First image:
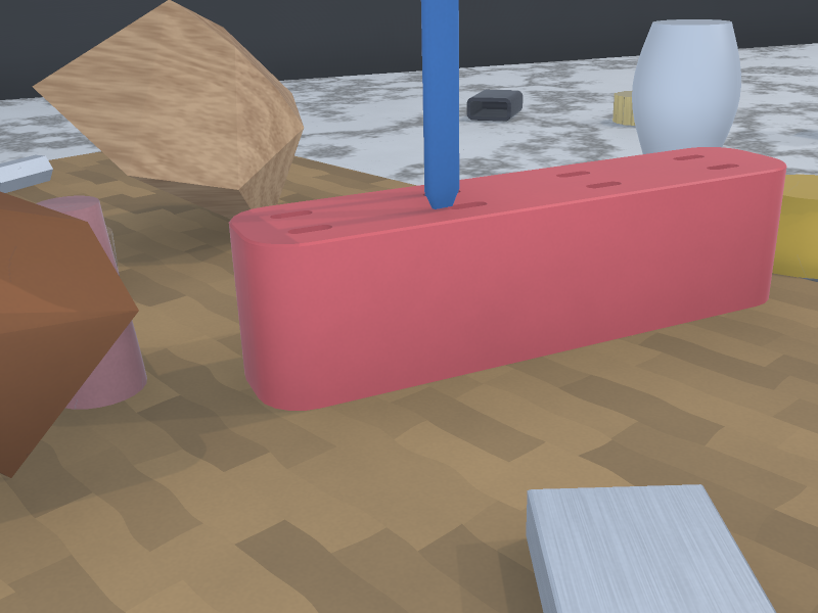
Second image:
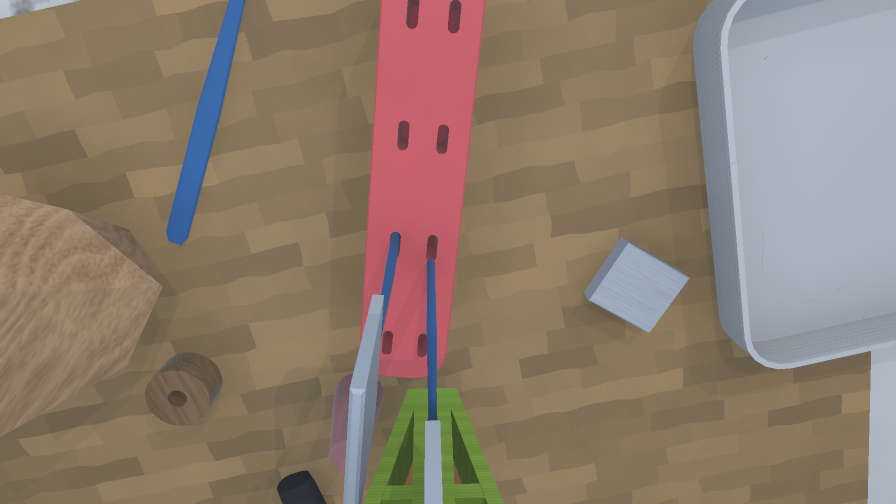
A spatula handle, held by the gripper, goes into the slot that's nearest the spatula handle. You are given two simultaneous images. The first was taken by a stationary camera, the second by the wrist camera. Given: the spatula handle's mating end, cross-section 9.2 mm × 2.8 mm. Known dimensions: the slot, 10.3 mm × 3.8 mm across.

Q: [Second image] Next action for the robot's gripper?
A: Turn the spatula handle 6° clockwise, as seen from its back end. Move the spatula handle 6.9 mm towards the camera. Then slide it straight in.
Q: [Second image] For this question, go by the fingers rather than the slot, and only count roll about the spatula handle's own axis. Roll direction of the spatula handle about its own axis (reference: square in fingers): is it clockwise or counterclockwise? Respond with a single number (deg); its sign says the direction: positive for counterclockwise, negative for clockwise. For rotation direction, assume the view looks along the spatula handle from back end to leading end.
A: 0
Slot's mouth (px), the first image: [467, 205]
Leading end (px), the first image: [442, 207]
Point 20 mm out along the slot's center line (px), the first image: [467, 121]
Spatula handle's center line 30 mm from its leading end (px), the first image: [440, 77]
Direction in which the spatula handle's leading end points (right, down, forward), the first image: [0.02, 0.93, 0.37]
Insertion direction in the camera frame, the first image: [0.02, 0.93, 0.37]
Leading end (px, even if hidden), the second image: [431, 266]
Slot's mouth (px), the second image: [432, 248]
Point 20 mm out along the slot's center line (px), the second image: [432, 266]
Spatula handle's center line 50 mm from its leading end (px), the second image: [431, 324]
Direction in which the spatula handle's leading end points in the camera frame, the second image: [-0.03, -0.31, 0.95]
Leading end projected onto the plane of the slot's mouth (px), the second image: [431, 266]
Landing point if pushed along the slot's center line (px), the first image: [442, 209]
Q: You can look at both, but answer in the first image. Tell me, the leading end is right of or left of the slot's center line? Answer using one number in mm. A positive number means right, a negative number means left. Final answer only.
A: -6.0
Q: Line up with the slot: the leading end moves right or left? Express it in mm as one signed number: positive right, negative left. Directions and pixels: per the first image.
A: 6.0
